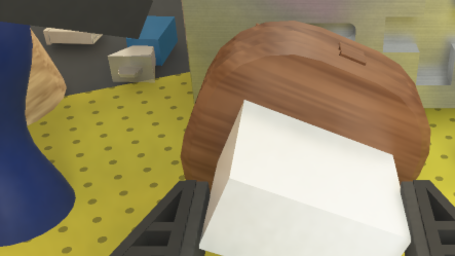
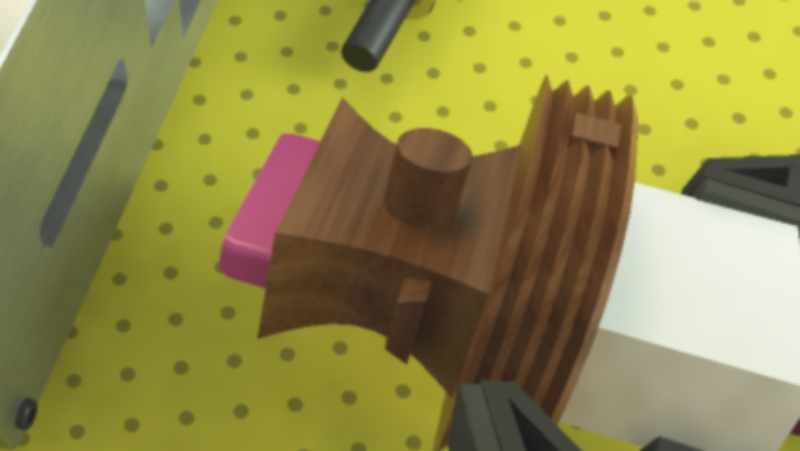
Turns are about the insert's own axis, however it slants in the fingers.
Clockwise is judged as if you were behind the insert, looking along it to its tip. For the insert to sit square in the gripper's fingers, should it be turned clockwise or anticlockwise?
anticlockwise
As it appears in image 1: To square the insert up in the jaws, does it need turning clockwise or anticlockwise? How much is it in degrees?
anticlockwise, 23°
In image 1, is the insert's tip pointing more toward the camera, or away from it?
away
